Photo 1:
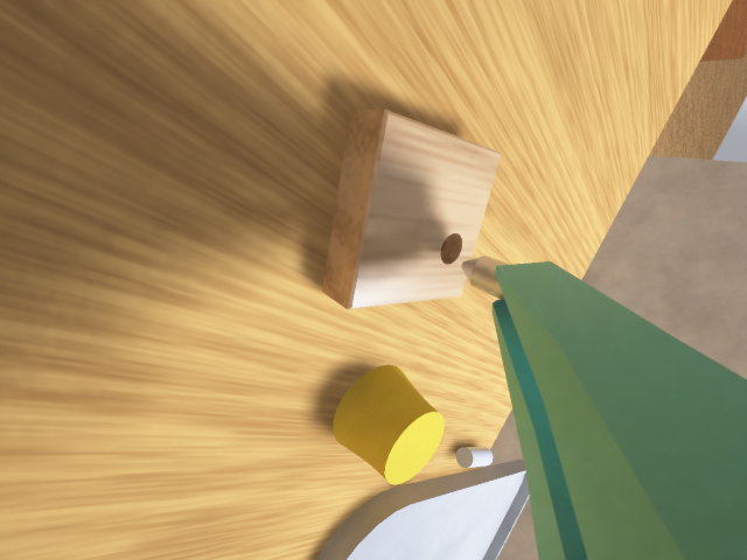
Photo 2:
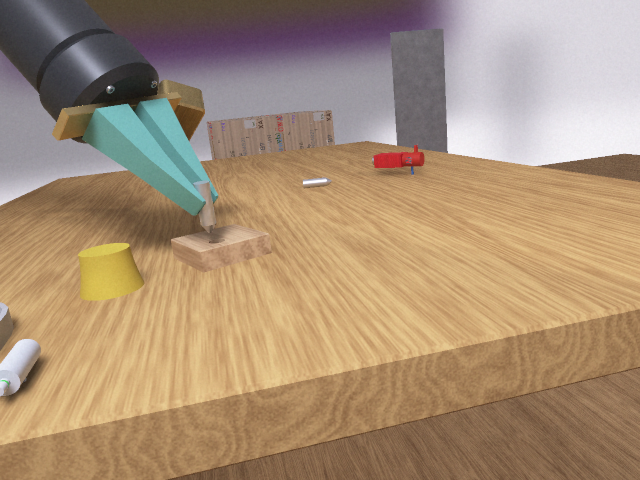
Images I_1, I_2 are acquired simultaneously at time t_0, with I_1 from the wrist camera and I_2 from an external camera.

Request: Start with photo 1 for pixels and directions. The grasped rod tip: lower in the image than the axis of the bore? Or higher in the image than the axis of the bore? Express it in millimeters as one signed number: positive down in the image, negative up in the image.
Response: +3.2

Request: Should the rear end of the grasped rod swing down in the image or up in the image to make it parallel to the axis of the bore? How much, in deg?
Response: up, 1.8°
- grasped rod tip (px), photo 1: [463, 264]
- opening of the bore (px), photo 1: [451, 249]
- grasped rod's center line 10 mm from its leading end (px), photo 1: [493, 277]
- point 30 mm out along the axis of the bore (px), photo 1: [547, 282]
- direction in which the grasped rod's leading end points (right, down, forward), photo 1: [-0.66, -0.37, 0.66]
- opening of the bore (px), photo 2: [216, 241]
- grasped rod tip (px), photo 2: [210, 232]
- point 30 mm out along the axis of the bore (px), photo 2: [209, 193]
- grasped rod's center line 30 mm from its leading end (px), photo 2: [201, 185]
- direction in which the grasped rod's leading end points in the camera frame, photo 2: [0.10, 0.94, 0.33]
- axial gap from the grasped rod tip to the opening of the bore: 6.2 mm
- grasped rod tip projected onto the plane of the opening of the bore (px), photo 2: [211, 242]
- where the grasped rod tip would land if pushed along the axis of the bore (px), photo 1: [447, 258]

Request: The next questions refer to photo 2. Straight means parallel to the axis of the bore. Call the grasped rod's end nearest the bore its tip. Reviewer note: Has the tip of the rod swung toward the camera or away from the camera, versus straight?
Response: The tip has swung 4.2° away from the camera.

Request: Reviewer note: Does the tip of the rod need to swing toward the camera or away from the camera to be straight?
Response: The tip needs to swing 4.2° toward the camera.

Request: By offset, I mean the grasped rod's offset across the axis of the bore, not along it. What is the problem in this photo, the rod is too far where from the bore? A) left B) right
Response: A

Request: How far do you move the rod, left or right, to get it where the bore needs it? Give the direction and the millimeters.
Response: 3.2 mm right
